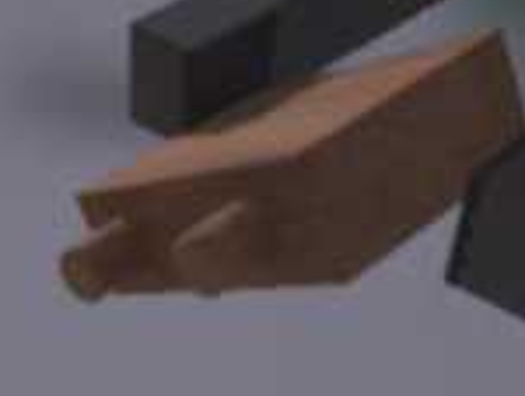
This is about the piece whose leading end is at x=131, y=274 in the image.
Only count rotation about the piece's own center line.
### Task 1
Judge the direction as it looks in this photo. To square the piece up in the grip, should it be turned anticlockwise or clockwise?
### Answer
Clockwise
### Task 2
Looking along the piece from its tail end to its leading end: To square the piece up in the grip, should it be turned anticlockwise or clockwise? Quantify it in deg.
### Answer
Anticlockwise, 32°
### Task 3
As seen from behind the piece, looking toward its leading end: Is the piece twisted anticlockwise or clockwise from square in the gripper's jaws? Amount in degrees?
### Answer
Clockwise, 32°
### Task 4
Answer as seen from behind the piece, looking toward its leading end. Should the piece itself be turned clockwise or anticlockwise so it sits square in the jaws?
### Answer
Anticlockwise
